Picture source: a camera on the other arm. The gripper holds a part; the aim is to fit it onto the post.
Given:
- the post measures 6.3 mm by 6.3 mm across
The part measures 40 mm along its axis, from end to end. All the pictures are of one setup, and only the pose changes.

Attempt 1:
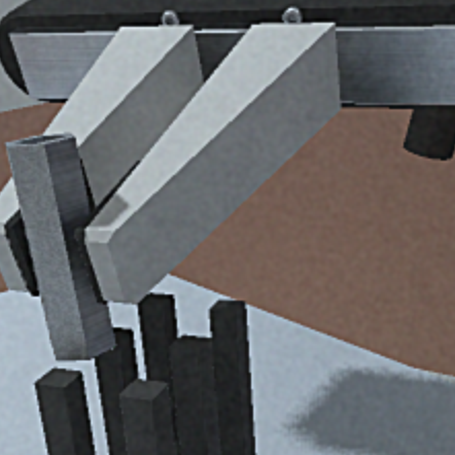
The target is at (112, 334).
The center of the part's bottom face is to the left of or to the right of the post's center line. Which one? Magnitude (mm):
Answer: 5.7 mm left
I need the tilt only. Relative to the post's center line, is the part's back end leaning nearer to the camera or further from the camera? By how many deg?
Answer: 2° further
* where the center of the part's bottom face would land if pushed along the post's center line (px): (84, 351)
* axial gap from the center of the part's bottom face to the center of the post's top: 0.5 mm

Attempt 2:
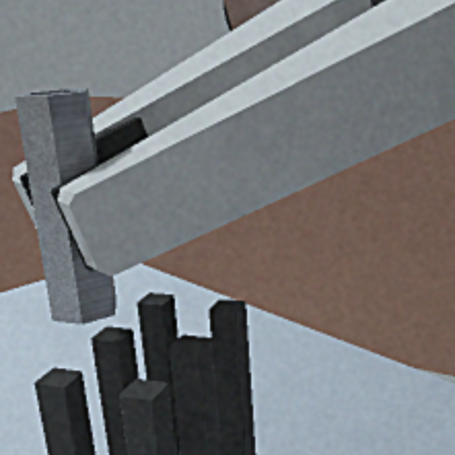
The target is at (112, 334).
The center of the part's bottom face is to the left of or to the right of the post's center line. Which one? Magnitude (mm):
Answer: 4.4 mm left
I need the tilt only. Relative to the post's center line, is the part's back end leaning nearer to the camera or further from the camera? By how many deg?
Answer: 2° further
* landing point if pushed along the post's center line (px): (91, 352)
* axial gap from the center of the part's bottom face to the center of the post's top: 8.2 mm

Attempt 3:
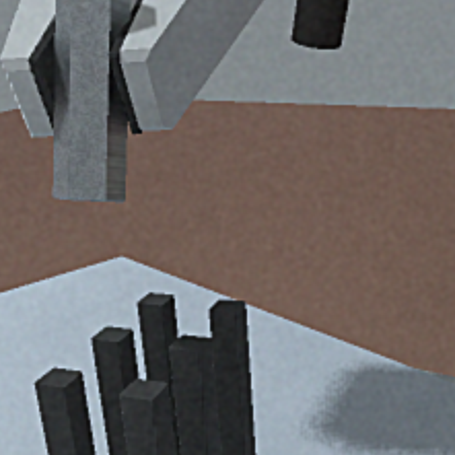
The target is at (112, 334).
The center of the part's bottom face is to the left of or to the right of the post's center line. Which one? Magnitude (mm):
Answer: 0.7 mm left
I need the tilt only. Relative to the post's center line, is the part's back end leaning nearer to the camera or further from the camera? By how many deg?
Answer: 13° further
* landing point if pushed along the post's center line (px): (109, 337)
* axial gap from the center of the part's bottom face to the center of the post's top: 27.7 mm

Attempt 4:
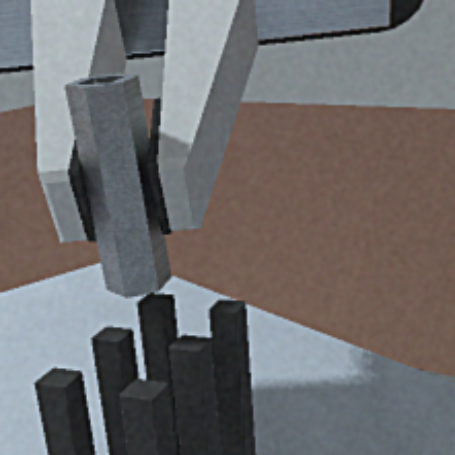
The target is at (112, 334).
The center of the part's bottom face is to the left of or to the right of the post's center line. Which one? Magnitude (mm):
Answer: 6.6 mm right
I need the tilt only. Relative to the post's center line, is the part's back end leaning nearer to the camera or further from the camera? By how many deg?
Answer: 3° nearer
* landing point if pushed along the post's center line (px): (144, 326)
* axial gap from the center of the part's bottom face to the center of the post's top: 9.0 mm

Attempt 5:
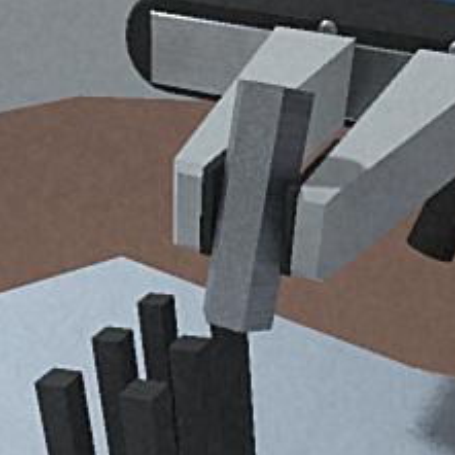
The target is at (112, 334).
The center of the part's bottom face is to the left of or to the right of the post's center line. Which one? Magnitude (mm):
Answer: 23.0 mm right
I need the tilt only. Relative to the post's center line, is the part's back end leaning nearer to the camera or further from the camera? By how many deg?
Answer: 4° further
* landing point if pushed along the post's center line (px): (239, 368)
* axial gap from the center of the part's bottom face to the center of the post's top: 9.3 mm

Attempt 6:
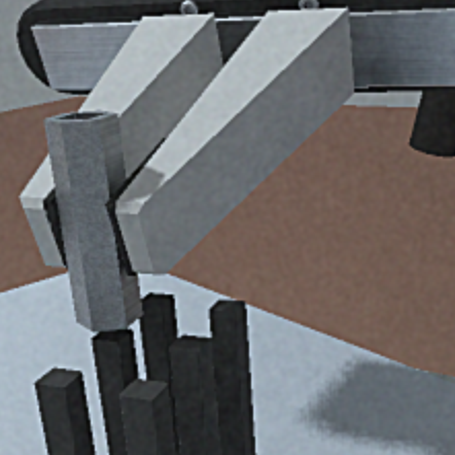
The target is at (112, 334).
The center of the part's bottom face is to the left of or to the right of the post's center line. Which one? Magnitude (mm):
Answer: 0.0 mm
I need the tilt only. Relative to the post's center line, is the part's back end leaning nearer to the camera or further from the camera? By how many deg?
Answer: 0°
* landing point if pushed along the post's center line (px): (112, 334)
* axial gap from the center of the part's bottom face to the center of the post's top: 3.1 mm

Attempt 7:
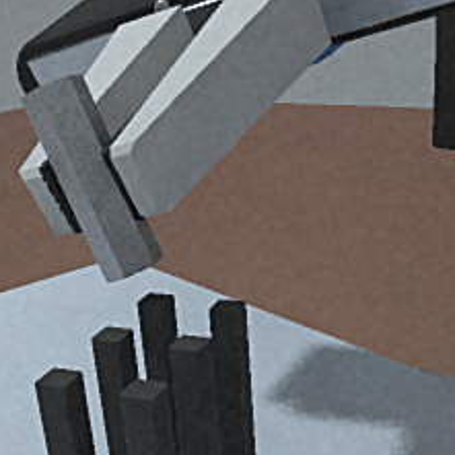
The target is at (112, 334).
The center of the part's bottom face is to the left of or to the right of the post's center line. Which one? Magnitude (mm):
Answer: 6.4 mm right
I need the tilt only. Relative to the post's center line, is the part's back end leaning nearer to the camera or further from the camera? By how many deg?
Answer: 13° further
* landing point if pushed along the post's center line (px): (141, 311)
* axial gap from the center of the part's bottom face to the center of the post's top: 9.4 mm

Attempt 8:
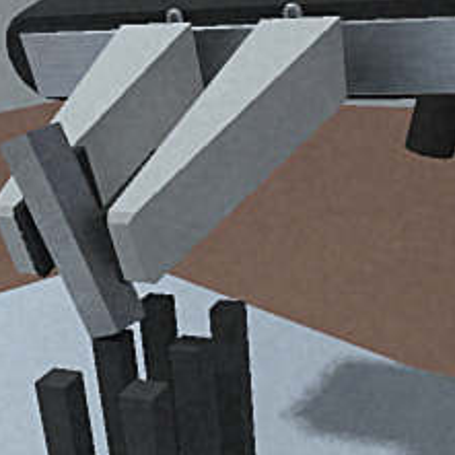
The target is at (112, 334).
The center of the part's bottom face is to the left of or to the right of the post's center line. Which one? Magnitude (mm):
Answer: 1.5 mm right
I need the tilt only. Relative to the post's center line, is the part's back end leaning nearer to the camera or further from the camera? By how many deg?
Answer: 11° further
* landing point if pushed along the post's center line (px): (120, 334)
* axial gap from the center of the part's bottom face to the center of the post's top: 2.2 mm
